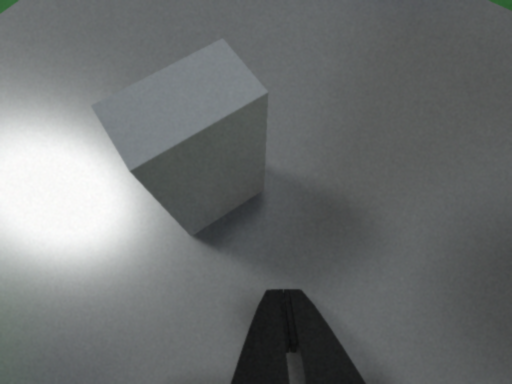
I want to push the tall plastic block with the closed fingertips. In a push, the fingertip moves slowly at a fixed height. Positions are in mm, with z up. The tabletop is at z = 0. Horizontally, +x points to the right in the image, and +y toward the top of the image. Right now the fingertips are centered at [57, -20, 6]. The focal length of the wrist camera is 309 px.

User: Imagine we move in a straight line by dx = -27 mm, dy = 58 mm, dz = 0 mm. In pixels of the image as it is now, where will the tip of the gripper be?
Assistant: [222, 162]

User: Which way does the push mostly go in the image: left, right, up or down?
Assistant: up

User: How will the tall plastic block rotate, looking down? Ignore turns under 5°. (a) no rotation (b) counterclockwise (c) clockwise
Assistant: b
